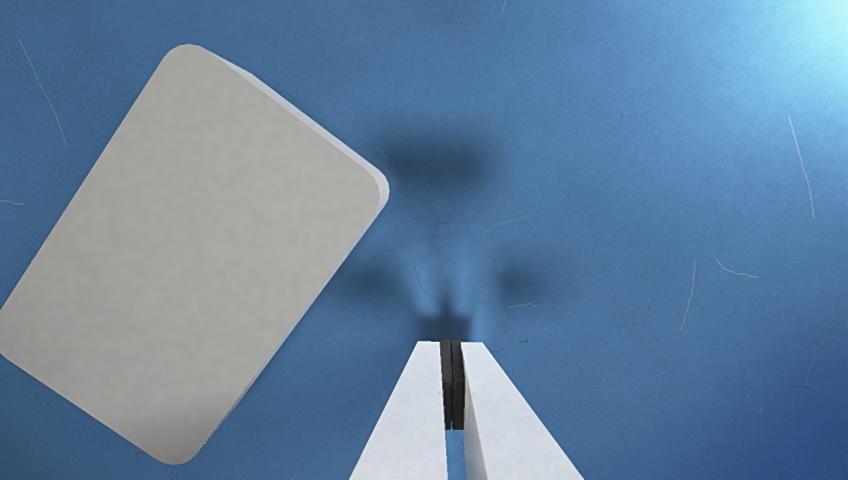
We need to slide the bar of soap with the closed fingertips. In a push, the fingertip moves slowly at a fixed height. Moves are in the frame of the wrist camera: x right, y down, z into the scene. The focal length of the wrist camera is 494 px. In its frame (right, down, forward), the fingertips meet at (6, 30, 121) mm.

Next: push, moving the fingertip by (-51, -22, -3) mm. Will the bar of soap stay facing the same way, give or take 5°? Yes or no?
Yes
